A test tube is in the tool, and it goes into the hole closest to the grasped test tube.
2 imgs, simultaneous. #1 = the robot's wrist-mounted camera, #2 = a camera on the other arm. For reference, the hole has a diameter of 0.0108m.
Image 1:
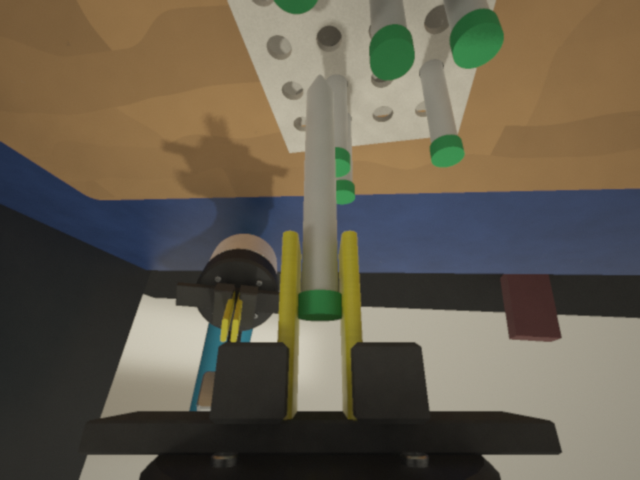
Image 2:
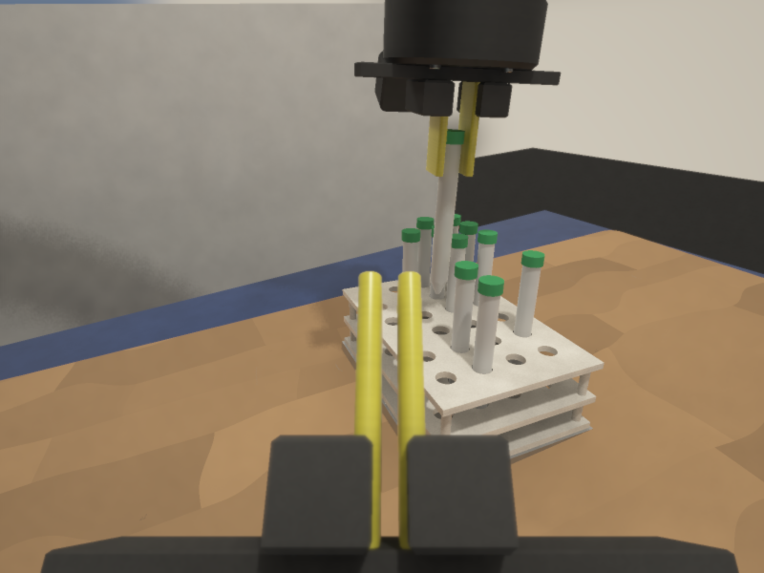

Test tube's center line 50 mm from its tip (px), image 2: [445, 209]
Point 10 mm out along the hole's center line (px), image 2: [441, 315]
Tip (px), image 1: [320, 77]
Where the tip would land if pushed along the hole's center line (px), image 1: [321, 37]
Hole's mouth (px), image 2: [440, 330]
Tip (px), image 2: [437, 293]
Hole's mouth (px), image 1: [329, 39]

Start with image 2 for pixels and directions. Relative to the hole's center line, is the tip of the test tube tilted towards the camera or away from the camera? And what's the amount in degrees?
Away, 1°

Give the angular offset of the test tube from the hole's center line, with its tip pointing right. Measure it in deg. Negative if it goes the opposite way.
-2
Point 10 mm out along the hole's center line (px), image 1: [328, 54]
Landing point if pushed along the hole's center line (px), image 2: [435, 330]

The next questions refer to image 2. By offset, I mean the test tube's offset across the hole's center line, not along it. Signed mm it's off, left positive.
3 mm

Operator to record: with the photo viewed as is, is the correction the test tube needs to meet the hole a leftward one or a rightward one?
Rightward
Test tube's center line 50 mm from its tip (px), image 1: [320, 188]
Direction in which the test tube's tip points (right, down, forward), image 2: [-0.04, 0.91, 0.42]

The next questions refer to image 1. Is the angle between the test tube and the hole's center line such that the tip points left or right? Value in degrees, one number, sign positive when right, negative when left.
-2

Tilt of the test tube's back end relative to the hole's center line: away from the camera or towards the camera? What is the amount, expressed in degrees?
Away, 1°

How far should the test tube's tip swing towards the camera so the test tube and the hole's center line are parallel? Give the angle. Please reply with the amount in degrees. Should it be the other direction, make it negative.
-1
